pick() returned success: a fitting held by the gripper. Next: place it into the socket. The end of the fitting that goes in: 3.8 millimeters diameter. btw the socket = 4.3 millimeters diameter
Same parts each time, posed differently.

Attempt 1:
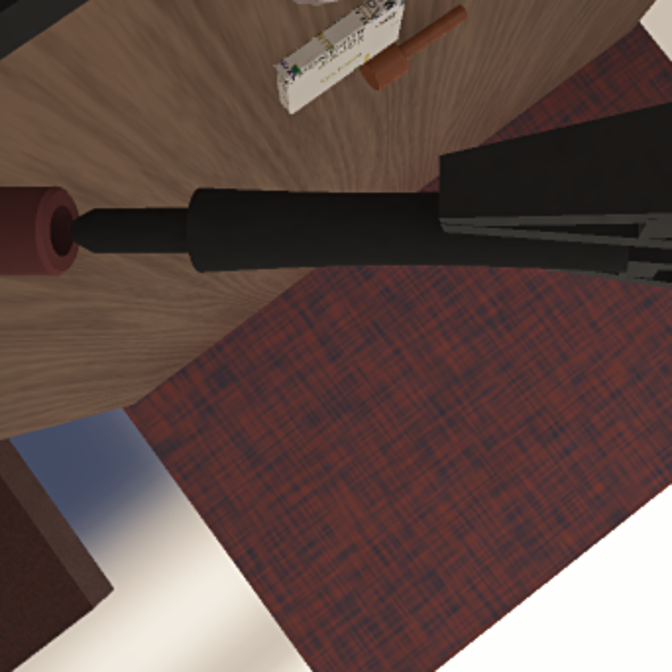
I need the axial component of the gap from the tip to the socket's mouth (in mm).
1.3

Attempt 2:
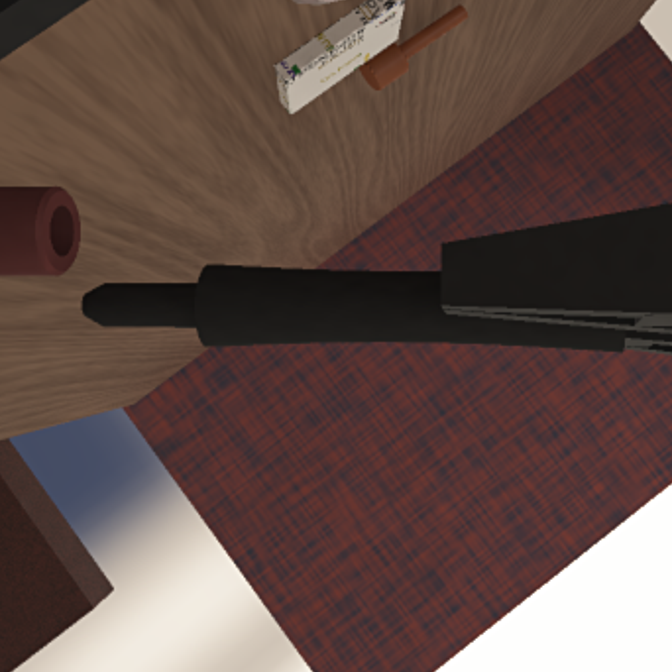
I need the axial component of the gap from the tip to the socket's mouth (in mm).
1.2

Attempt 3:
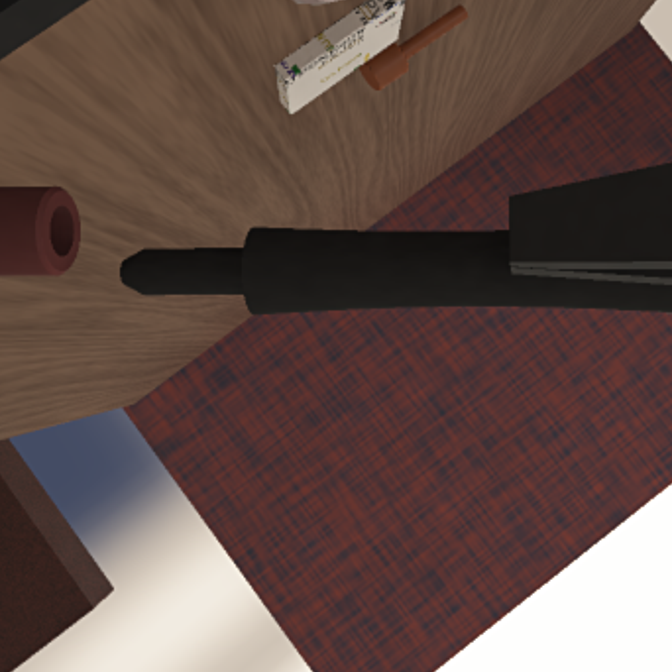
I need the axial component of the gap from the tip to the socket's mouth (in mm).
6.4
